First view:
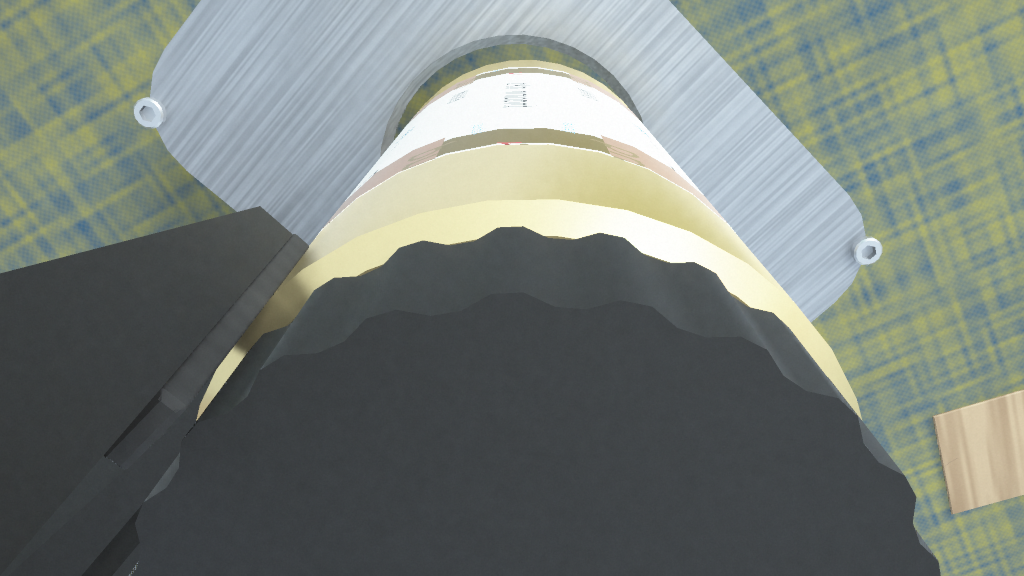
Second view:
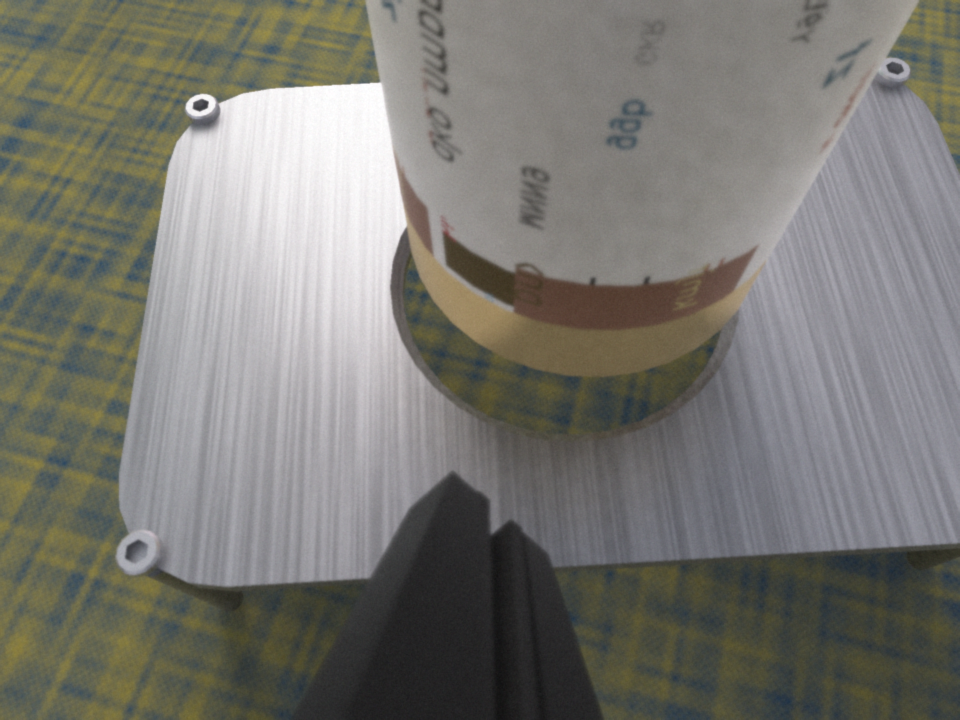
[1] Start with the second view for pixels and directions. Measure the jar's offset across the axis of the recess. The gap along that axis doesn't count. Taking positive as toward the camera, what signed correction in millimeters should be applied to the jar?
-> +1 mm
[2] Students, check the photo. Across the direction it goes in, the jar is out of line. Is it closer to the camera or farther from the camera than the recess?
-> Farther
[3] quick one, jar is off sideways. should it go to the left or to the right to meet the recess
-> to the left
